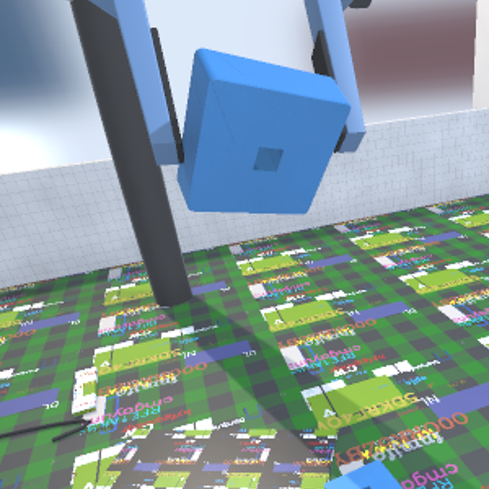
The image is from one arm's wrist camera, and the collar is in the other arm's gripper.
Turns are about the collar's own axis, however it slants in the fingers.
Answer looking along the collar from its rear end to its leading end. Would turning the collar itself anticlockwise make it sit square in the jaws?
no
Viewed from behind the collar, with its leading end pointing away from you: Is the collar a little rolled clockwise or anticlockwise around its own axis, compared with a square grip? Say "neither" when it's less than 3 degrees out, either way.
anticlockwise
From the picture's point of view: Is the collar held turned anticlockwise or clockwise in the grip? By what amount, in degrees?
16 degrees clockwise
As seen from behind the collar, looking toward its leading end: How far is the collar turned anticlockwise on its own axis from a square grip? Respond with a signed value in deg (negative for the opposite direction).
16
